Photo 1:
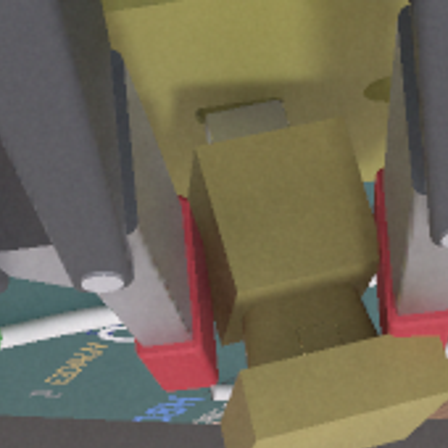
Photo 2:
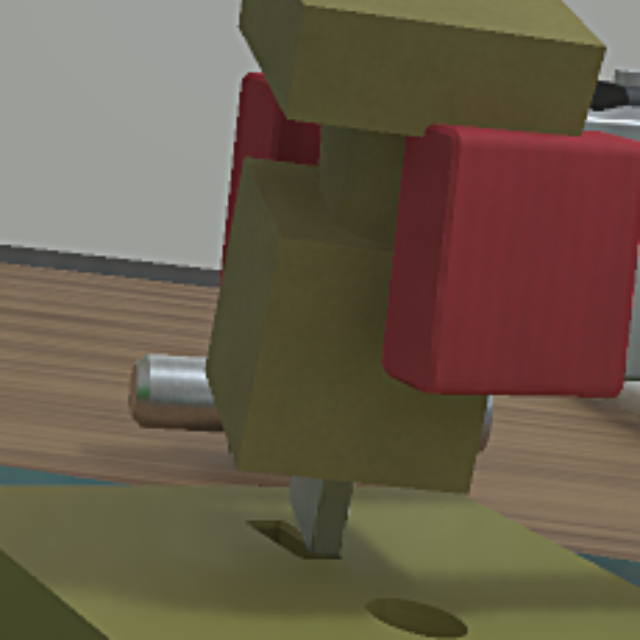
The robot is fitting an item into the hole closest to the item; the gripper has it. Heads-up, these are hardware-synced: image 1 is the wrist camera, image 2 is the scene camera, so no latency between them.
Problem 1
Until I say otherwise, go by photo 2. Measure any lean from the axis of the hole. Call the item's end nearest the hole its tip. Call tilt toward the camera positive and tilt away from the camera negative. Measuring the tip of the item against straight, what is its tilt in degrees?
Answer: -10°

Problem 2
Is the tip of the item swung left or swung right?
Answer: It's swung left.

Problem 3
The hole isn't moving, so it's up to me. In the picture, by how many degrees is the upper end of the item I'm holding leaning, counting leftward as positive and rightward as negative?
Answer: -5°

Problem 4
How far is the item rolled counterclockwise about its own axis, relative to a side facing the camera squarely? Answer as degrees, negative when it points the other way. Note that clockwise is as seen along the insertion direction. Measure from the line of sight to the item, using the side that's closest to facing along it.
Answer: 14

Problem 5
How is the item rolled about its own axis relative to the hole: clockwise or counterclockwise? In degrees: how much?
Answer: Clockwise, 14°

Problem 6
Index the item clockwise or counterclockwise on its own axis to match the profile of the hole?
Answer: Counterclockwise

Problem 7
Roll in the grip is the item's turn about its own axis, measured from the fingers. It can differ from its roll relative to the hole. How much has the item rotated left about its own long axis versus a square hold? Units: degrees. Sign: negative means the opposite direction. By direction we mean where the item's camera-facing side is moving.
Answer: 14

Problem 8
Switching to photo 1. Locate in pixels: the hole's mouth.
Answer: [239, 110]

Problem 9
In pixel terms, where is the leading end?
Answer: [242, 112]

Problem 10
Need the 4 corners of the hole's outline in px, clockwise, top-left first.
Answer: [197, 110], [279, 98], [281, 110], [200, 122]

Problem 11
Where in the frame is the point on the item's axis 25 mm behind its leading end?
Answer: [287, 267]

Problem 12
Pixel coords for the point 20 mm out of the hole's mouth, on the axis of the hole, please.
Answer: [251, 238]

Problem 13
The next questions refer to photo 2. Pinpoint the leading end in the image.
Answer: [313, 526]

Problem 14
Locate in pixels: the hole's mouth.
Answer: [292, 539]

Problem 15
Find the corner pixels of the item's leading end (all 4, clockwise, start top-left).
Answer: [288, 497], [317, 500], [339, 556], [308, 553]

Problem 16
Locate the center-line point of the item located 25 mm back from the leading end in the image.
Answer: [363, 271]

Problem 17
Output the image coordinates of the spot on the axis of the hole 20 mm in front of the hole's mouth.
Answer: [315, 323]

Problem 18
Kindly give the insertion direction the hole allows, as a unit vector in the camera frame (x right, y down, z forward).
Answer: [-0.11, 0.99, 0.00]

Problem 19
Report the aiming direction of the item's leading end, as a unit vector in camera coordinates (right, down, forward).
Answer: [-0.18, 0.97, 0.18]

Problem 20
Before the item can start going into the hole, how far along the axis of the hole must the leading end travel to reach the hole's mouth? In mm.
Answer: 1 mm

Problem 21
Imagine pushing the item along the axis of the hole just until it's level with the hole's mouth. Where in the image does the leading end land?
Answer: [311, 540]

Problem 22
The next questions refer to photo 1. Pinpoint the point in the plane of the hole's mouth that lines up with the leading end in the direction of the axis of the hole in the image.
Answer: [241, 103]

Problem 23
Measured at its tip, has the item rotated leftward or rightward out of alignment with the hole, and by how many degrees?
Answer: Leftward, 11°

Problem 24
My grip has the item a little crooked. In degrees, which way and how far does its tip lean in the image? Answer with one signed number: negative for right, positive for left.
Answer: 11°
